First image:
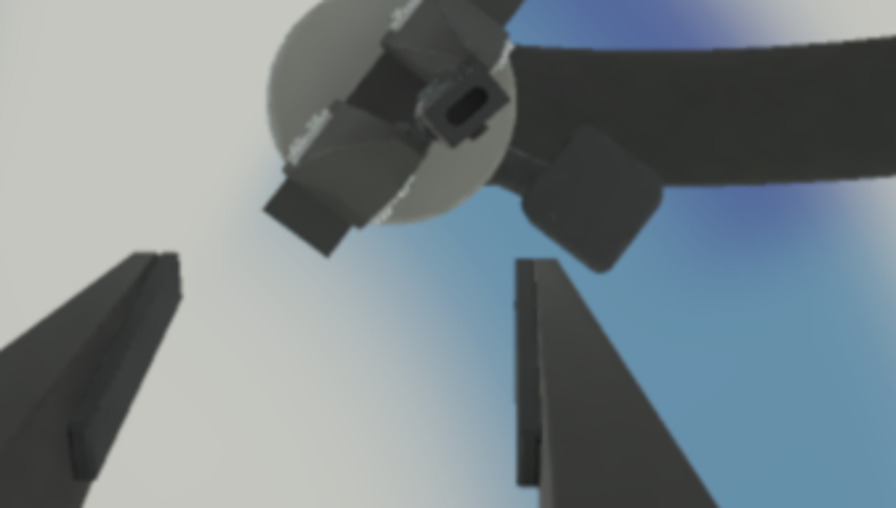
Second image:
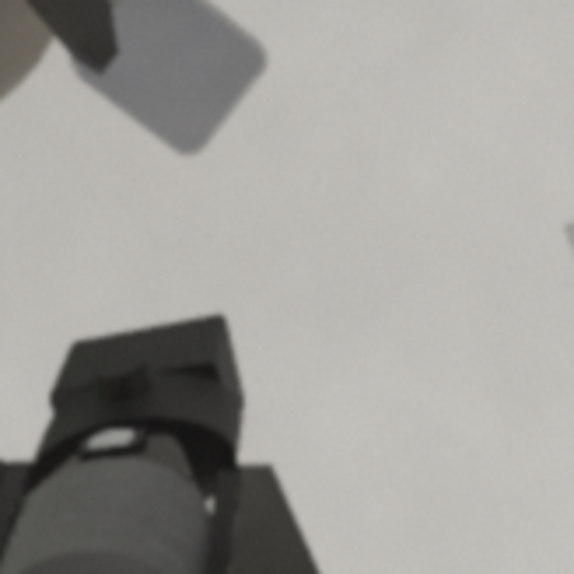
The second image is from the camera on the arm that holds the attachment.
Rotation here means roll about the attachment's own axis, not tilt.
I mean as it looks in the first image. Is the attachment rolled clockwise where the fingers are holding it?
Yes
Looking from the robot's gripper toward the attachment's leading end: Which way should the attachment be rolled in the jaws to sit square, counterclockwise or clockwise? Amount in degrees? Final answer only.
Clockwise, 13°
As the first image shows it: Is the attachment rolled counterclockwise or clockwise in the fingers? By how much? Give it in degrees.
Clockwise, 13°
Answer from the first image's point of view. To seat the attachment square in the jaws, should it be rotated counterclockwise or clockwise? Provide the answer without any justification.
Counterclockwise
